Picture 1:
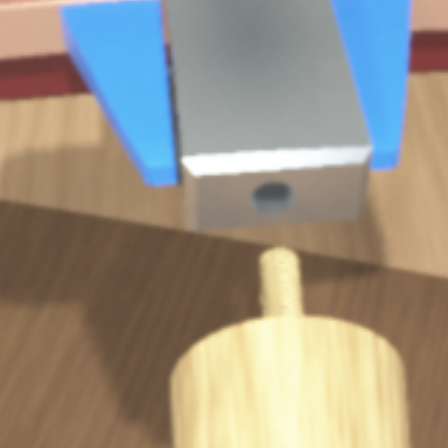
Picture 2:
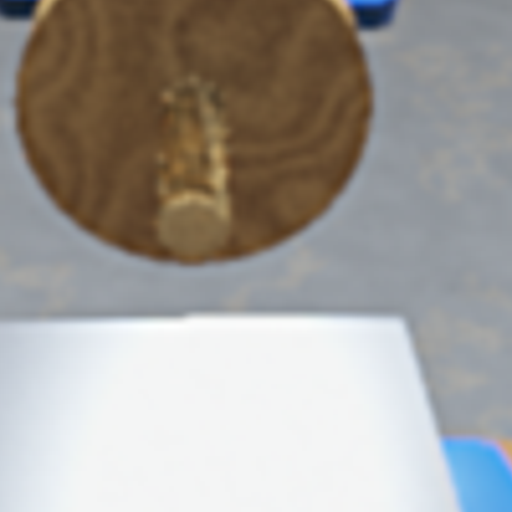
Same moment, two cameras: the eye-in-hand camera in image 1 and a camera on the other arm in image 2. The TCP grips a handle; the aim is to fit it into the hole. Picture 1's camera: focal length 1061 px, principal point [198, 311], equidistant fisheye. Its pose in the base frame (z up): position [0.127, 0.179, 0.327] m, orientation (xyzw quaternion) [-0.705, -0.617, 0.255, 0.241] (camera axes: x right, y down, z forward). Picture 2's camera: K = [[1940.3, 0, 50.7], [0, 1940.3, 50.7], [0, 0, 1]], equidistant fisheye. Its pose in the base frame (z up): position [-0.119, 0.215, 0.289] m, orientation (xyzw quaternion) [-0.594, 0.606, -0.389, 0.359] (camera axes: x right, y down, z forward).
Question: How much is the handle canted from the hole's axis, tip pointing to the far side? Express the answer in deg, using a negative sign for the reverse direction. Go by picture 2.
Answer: -1

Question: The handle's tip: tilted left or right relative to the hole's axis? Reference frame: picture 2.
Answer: Left

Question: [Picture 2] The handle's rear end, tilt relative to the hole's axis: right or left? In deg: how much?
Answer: 4° right

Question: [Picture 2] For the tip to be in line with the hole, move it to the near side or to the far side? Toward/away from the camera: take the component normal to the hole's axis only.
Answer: Far side

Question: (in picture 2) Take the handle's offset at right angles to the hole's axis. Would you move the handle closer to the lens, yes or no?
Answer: No
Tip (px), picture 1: [279, 260]
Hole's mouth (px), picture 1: [272, 197]
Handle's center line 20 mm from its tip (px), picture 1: [286, 365]
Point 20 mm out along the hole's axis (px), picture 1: [287, 287]
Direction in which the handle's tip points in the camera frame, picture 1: [-0.01, -0.79, 0.62]
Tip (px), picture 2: [193, 230]
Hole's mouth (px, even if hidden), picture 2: [188, 411]
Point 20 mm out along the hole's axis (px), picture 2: [173, 277]
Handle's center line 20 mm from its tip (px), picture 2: [193, 125]
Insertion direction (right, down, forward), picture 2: [0.00, 0.39, -0.92]
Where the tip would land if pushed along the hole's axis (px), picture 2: [209, 352]
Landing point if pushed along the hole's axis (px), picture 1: [265, 176]
